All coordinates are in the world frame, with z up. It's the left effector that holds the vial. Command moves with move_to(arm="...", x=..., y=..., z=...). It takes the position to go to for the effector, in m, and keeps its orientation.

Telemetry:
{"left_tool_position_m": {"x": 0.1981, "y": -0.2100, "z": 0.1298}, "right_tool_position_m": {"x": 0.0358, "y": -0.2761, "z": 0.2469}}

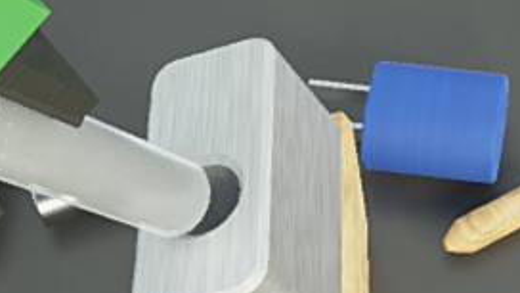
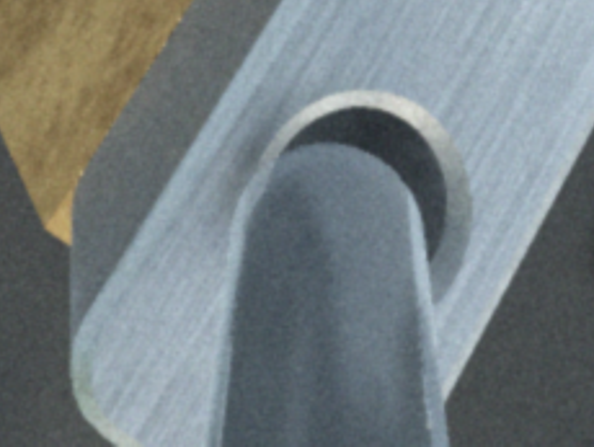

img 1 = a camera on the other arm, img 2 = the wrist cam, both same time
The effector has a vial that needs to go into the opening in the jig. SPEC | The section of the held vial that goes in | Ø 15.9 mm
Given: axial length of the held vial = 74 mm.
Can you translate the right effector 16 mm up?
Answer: move_to(arm="right", x=0.0358, y=-0.2761, z=0.2629)
